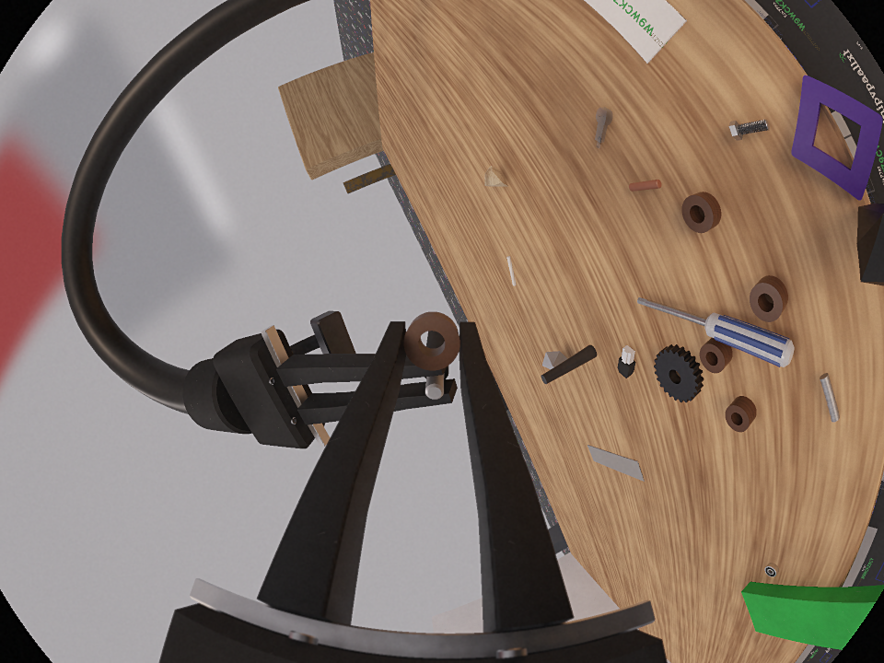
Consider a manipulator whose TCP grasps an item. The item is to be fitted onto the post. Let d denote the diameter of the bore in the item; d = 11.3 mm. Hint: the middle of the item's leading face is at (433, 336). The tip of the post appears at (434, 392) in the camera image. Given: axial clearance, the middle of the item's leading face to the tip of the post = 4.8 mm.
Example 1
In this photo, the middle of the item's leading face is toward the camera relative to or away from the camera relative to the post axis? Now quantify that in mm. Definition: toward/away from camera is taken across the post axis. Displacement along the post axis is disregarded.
Toward, 33 mm

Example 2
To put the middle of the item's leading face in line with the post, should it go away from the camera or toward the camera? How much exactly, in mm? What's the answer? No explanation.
Away, 33 mm

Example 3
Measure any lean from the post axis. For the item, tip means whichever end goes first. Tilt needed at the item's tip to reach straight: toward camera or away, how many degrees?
Toward, 10°
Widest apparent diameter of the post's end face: 14 px
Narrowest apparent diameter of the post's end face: 11 px
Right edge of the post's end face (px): (441, 393)
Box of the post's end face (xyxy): [427, 387, 441, 398]
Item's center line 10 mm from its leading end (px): (432, 342)
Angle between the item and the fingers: 19 degrees
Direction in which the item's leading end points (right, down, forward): [0.01, -0.21, 0.98]
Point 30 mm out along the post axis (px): (432, 429)
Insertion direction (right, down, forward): [0.01, -0.37, 0.93]
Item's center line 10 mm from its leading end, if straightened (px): (432, 345)
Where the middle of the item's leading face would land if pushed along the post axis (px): (433, 333)
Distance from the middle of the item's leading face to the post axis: 33 mm
